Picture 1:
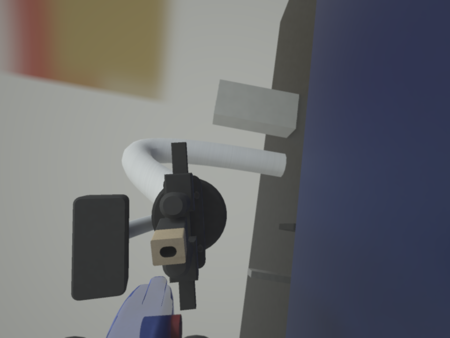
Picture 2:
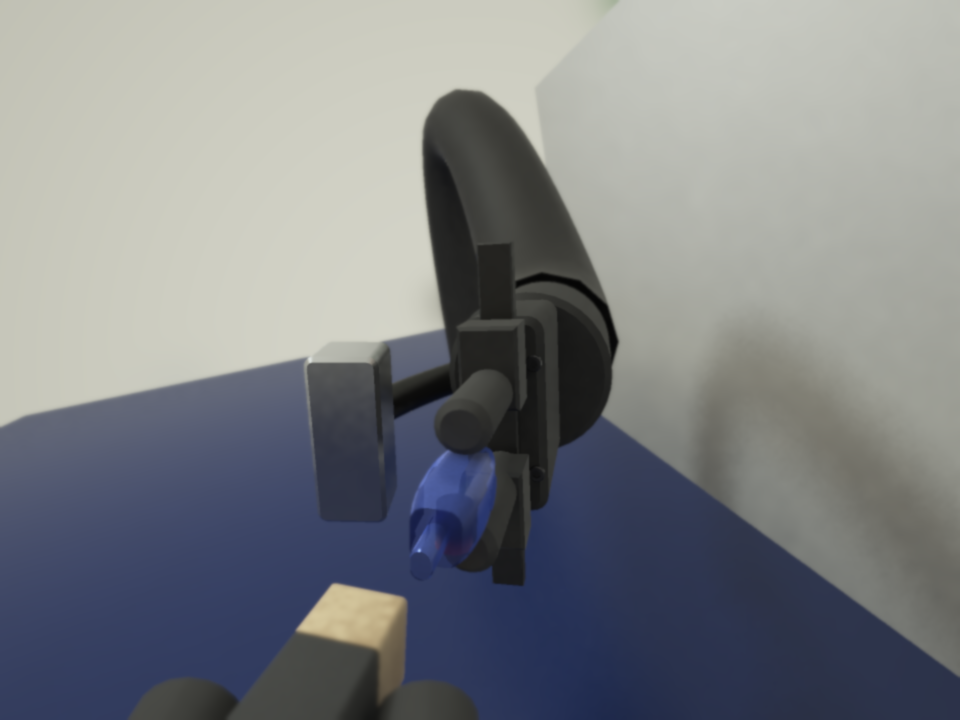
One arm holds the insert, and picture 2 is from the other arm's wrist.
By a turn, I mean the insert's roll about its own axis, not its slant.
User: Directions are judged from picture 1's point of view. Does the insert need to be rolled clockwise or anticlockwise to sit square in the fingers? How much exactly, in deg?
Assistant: 5 degrees clockwise
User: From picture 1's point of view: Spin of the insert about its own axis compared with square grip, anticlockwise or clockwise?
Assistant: Anticlockwise
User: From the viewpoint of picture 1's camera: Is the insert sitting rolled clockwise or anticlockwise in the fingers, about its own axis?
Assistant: Anticlockwise
